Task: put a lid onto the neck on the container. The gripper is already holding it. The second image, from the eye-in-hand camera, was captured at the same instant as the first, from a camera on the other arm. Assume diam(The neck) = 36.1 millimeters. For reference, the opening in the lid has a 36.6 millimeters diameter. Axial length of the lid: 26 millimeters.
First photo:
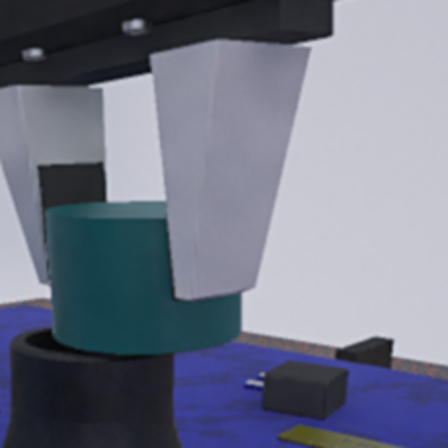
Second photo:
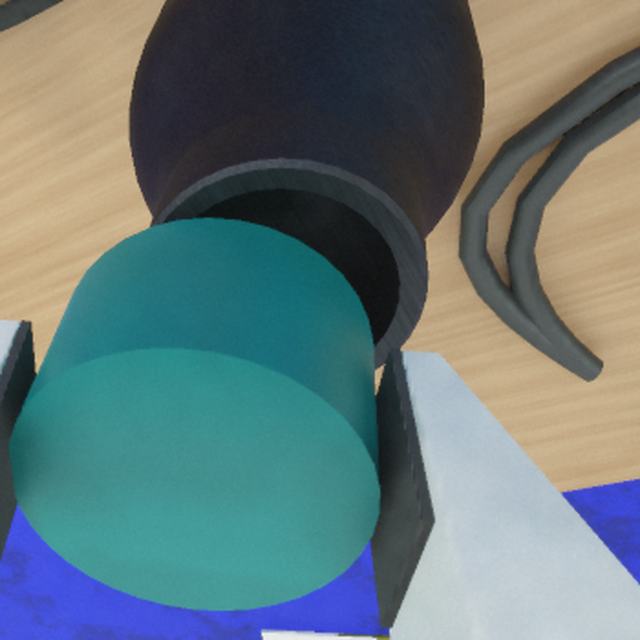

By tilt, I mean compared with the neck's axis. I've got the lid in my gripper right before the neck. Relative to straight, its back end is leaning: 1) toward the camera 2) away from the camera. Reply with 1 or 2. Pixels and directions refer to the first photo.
1

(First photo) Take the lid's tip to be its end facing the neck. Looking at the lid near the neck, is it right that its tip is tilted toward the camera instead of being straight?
No

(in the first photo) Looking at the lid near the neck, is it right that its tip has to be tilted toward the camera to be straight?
Yes

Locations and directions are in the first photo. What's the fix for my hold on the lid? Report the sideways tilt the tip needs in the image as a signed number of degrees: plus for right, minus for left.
-3°

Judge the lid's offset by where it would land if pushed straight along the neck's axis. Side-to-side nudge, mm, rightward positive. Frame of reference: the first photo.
-12 mm

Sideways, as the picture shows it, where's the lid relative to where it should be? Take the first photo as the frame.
Too far right

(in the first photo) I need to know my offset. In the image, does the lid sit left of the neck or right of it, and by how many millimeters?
Right of it, 12 mm
